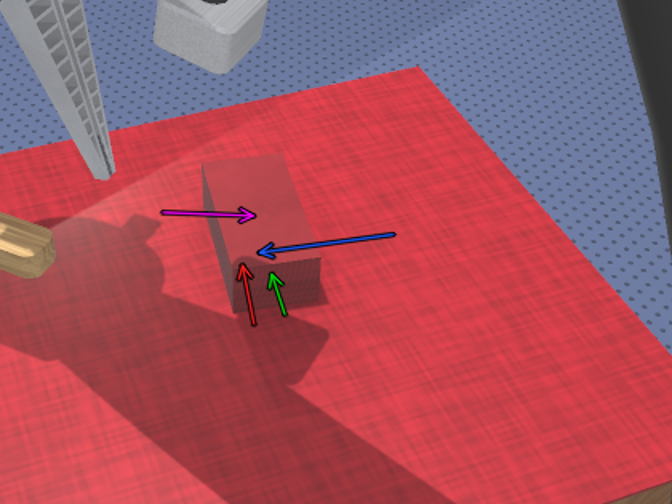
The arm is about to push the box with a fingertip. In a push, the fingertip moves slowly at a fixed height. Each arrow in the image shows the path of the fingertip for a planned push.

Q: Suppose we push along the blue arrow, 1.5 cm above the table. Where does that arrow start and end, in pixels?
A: From (393, 234) to (259, 252)

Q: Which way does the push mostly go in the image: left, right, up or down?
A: left

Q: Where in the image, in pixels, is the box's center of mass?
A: (258, 229)

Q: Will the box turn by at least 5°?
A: Yes.
